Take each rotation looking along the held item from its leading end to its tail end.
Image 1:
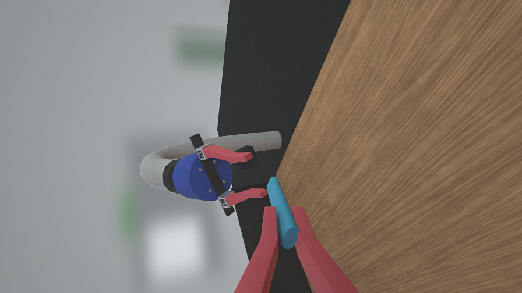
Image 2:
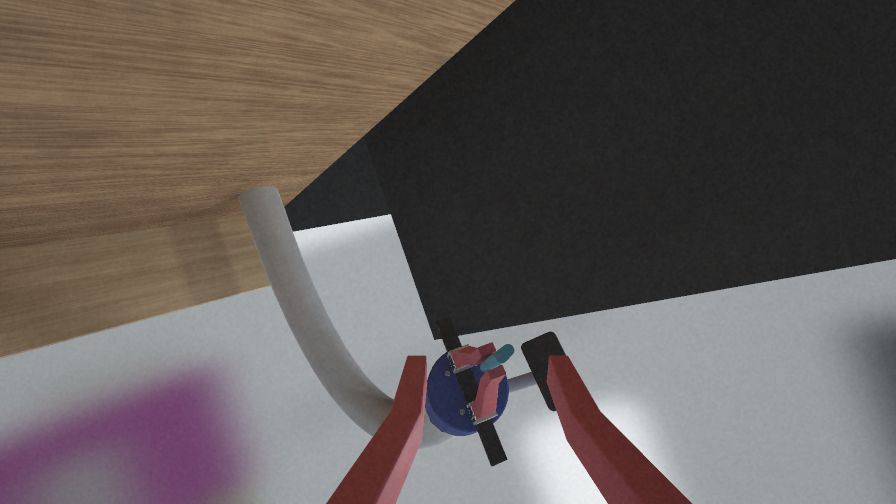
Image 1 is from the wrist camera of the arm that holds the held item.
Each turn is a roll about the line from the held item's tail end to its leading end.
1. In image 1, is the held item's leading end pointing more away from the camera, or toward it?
Away
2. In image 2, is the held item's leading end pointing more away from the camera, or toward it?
Toward
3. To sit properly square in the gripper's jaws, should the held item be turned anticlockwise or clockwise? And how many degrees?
22° clockwise
